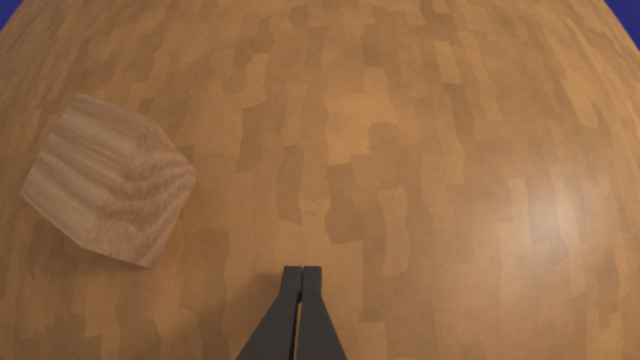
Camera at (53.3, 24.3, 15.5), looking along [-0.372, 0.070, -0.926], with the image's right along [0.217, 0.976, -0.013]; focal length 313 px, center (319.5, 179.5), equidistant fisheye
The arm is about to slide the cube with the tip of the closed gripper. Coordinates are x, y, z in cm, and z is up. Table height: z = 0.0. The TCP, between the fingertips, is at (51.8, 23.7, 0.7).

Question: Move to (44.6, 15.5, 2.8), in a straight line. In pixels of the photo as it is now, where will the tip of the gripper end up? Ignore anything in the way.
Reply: (124, 156)

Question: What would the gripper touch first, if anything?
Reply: The cube

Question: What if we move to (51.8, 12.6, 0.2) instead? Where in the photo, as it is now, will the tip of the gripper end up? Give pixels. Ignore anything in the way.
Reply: (113, 301)
